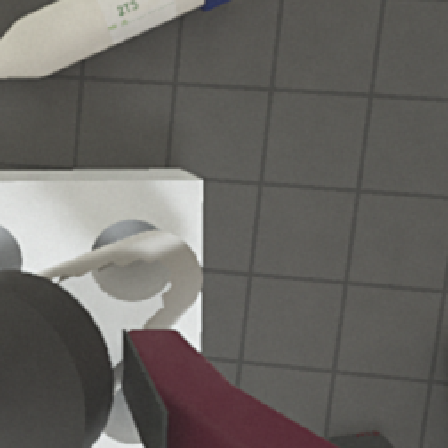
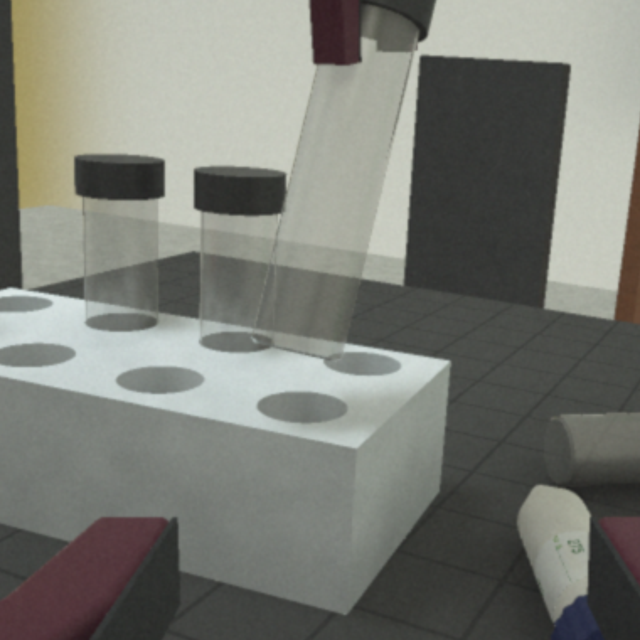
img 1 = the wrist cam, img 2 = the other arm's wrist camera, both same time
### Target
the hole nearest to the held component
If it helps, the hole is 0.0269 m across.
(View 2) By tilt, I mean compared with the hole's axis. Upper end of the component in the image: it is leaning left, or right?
right
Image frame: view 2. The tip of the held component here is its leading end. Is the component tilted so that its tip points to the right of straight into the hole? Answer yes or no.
no
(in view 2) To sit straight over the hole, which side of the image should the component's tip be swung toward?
Right
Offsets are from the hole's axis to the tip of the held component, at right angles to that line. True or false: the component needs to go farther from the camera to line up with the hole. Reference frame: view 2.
True
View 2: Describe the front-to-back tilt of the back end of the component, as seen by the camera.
Leaning away from the camera
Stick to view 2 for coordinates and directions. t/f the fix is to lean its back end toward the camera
true
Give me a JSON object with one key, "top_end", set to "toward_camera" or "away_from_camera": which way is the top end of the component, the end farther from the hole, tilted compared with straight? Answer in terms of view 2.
{"top_end": "away_from_camera"}
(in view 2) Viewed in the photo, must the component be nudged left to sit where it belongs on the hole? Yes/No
No
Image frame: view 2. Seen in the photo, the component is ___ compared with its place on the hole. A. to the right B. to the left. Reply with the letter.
B
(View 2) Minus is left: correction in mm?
3 mm
